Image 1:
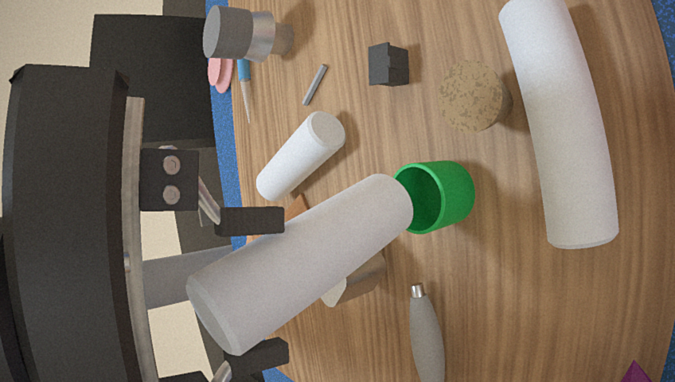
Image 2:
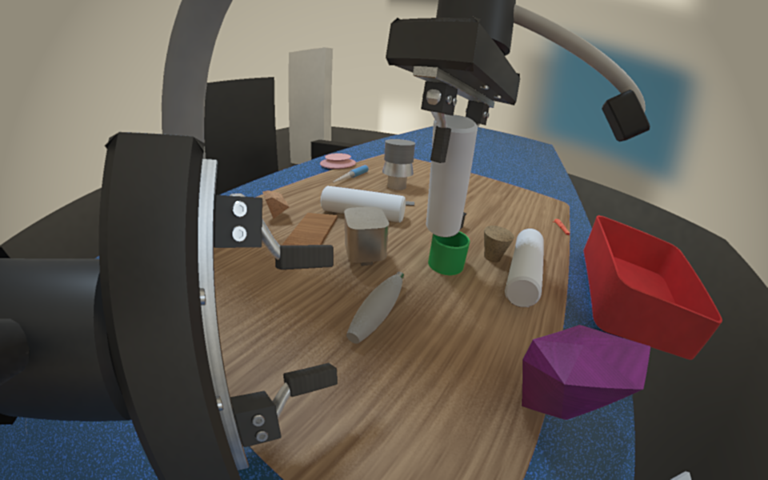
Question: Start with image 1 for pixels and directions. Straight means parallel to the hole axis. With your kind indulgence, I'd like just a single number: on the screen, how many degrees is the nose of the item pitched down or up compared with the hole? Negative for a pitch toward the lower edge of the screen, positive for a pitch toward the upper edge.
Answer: +15.6°
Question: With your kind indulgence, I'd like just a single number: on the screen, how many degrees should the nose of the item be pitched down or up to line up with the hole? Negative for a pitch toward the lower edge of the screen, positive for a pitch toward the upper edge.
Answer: -15.6°
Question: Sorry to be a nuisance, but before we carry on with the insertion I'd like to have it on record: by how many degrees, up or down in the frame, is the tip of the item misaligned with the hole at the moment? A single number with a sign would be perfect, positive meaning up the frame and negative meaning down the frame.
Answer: +15.6°
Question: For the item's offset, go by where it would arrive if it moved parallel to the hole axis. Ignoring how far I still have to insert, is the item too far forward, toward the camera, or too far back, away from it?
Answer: It's too far back.
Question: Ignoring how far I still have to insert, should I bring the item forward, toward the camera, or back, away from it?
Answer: I should bring it forward.
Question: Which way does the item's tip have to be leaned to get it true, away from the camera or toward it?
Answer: Toward
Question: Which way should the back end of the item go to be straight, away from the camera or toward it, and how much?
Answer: Away from the camera, 2.1 degrees.
